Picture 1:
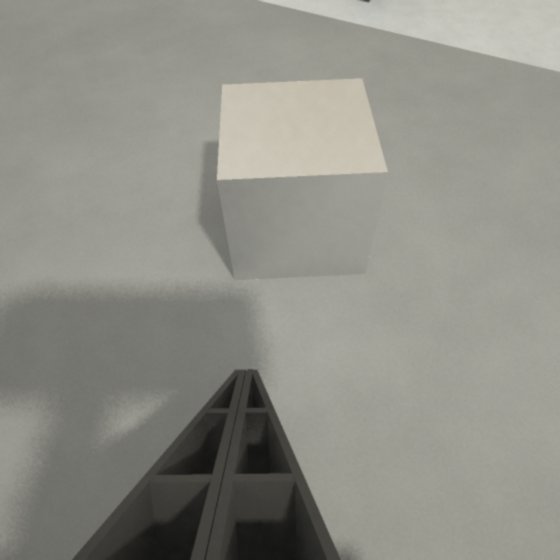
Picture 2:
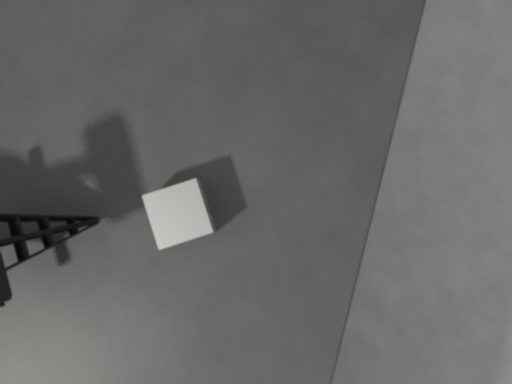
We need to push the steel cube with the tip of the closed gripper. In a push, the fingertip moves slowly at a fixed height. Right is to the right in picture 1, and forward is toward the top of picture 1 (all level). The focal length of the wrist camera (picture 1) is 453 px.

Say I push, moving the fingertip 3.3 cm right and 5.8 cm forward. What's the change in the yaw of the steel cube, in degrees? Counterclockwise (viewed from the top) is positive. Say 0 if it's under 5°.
26

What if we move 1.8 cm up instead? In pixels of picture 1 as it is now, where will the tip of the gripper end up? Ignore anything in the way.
(240, 358)
